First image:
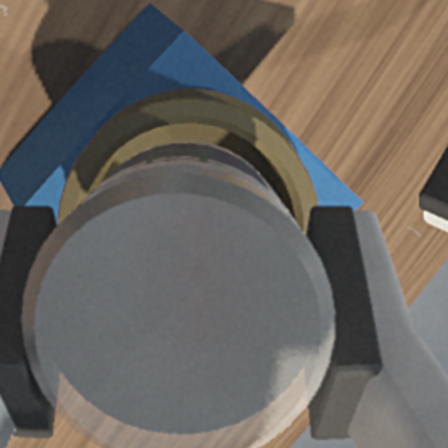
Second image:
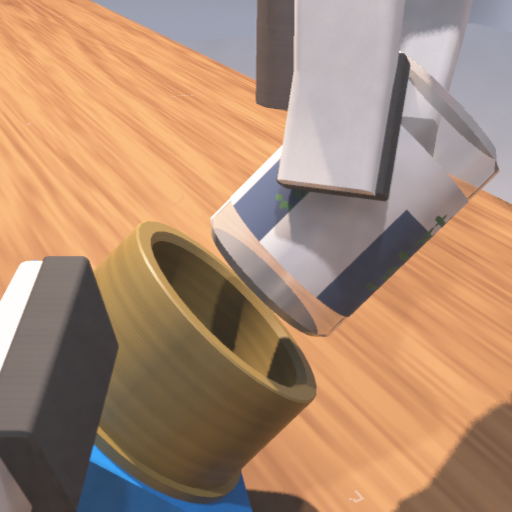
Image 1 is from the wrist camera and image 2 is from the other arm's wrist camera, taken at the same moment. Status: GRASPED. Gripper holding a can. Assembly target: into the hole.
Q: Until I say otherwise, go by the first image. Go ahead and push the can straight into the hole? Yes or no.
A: Yes. It's lined up and straight, so slide it straight in.
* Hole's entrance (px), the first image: [188, 232]
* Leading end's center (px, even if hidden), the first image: [185, 237]
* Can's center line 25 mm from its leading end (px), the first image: [182, 269]
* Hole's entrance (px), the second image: [231, 307]
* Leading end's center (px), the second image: [265, 281]
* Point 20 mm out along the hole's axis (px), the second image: [294, 246]
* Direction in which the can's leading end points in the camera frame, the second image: [-0.71, 0.70, 0.09]
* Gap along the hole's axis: 9.7 mm
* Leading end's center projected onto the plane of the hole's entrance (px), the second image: [235, 310]
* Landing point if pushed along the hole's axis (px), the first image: [186, 227]
